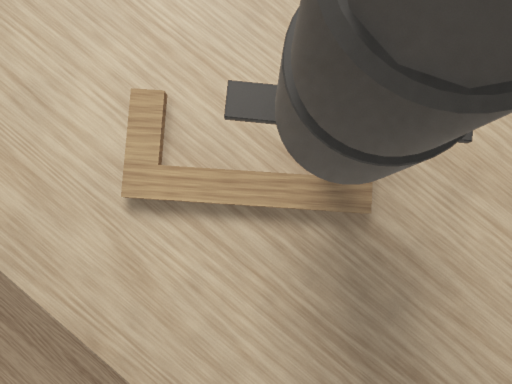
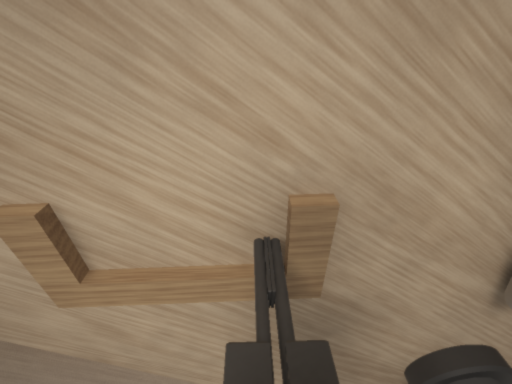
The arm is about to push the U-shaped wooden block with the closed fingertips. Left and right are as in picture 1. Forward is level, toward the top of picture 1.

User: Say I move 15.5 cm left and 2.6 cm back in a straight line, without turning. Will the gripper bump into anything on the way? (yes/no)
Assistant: yes
